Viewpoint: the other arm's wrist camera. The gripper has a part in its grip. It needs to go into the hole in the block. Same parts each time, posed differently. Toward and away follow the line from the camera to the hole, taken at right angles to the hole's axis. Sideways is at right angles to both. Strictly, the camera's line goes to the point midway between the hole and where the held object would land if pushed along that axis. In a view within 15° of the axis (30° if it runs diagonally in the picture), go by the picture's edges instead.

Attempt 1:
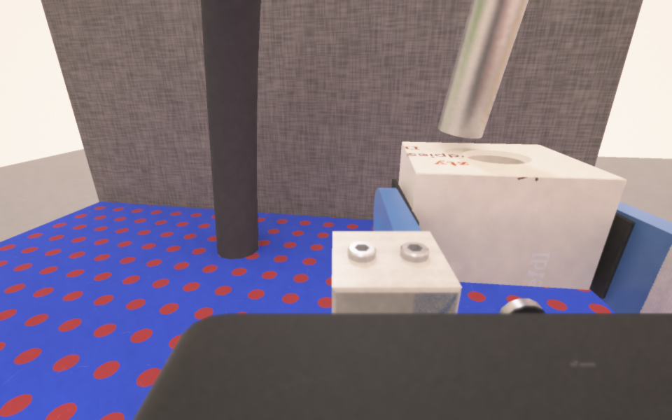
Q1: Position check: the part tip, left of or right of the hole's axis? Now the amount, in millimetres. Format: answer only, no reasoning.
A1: Left, 10 mm

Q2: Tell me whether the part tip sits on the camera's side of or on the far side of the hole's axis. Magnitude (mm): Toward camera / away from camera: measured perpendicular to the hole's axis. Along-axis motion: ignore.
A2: Far side, 7 mm

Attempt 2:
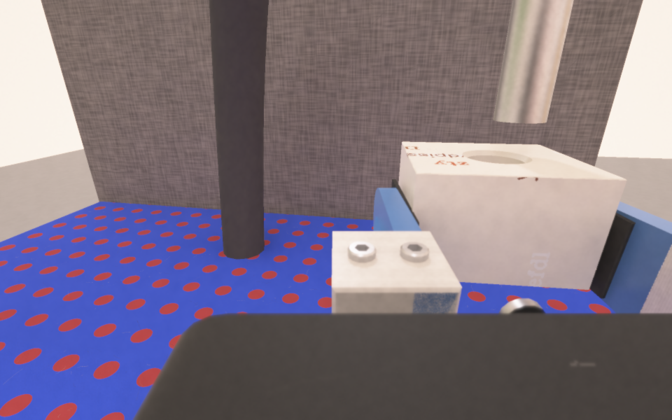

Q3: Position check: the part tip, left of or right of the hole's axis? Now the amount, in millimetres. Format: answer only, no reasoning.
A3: Right, 4 mm

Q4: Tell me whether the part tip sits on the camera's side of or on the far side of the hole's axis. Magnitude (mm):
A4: Far side, 6 mm
